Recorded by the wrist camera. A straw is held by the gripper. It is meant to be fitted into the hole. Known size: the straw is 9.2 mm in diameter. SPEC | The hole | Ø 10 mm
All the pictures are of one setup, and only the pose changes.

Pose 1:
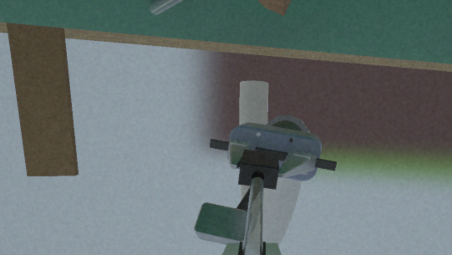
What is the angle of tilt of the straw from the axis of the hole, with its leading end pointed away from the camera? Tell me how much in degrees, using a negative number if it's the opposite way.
0.0
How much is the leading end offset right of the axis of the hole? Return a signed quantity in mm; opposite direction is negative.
0.0
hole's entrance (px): [257, 176]

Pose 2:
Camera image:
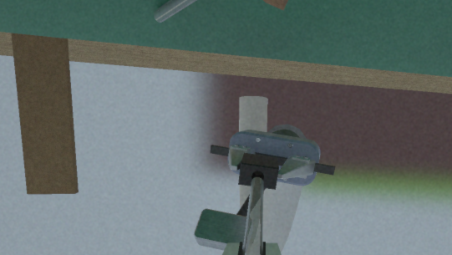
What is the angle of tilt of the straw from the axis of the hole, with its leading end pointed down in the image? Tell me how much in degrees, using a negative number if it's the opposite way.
-3.2
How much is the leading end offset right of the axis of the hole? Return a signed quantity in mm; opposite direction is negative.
0.0
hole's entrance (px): [257, 176]

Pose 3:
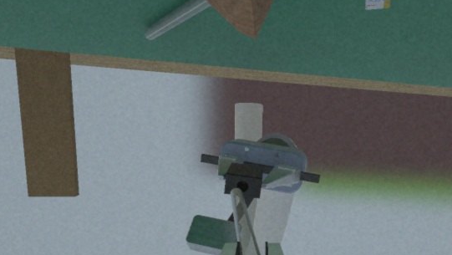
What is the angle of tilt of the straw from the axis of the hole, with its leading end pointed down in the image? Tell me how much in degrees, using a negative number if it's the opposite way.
0.8
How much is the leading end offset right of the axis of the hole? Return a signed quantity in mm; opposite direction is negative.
-2.5
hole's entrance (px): [242, 186]

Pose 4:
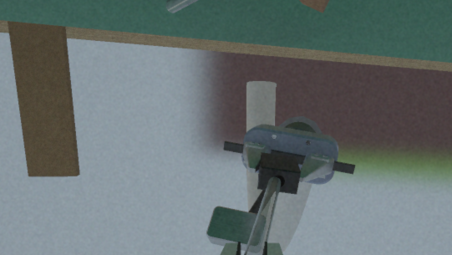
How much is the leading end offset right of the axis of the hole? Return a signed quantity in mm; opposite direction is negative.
-2.8
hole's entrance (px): [278, 181]
